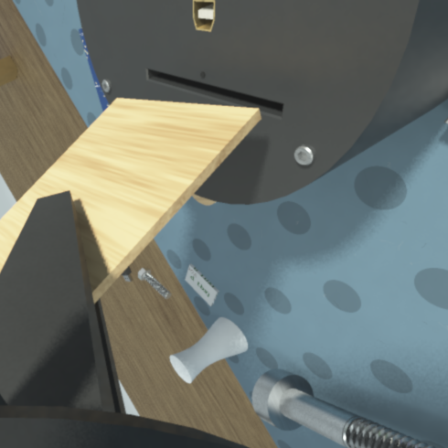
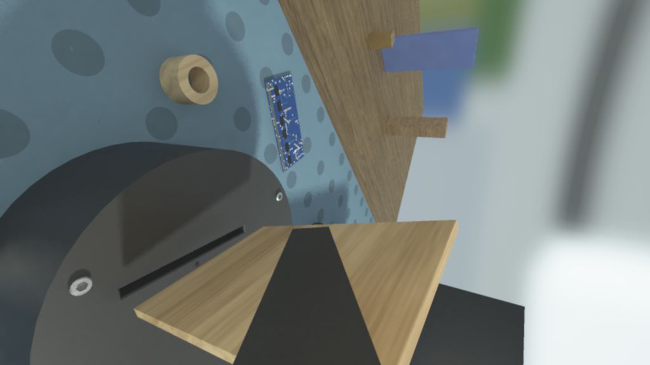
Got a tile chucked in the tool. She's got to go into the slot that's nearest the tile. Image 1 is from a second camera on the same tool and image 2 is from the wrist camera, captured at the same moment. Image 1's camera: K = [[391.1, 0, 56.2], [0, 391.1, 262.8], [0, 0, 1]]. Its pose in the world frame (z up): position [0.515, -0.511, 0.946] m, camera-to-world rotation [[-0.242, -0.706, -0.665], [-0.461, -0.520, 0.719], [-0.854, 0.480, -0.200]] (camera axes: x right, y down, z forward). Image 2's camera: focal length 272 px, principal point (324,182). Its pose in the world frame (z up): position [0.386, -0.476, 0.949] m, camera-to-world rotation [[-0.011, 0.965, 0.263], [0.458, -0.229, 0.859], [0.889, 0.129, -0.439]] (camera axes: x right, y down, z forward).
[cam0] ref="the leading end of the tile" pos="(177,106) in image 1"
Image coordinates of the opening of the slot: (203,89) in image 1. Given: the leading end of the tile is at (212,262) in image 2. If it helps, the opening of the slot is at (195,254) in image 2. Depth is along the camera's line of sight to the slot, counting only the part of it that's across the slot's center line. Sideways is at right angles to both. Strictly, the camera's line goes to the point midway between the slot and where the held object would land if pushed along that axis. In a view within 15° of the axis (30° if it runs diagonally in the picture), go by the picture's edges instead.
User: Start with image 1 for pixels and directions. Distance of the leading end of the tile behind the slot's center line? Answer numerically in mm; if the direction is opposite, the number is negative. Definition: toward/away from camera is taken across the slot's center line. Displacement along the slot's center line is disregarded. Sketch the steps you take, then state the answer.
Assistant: Image 1: tip at (177,106), slot at (203,89)
Image 2: tip at (212,262), slot at (195,254)
Let g be the gap along the axis, d the offset away from image 1's camera, and s the offset downward in image 1
s ≈ 1.0 mm
In image 1 it looks 9.3 mm out along the axis: 0.77 g + 0.63 d = 9.3
In image 2 it looks 0.9 mm across the axis (down is positive): -0.95 d - 0.31 s = 0.9
Solving: g = 13.1 mm, d = -1.3 mm
Answer: -1.3

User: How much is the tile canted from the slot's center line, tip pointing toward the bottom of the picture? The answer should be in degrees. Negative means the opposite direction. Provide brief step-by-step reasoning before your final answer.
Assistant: Tip at (177,106)
50 mm back along its center line: (80,209)
If it were straight, that would be at (54,168)
The difference has a component of 48.9 px toward the bottom of the picture
At about 3.08 px/mm, that's 48.9 / 3.08 = 15.9 mm
Its back end leans asin(15.9 / 50) = 19° that way, so its tip points toward the top of the picture
Answer: -19

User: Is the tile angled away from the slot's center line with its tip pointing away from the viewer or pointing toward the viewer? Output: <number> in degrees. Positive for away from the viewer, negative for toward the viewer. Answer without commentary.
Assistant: -1

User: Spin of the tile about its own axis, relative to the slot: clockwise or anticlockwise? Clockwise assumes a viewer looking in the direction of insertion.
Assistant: anticlockwise
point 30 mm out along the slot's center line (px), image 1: (134,124)
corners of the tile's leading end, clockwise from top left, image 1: (117,97), (259,108), (261,117), (120,104)
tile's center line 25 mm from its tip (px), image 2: (246,266)
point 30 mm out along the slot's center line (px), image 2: (244,271)
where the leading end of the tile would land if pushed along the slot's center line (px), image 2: (192,255)
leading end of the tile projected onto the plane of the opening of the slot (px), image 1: (206,91)

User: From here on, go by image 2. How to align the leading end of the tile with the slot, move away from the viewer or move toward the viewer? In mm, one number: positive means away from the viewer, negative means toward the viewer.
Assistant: +1.3

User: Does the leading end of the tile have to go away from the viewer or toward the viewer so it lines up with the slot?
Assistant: away
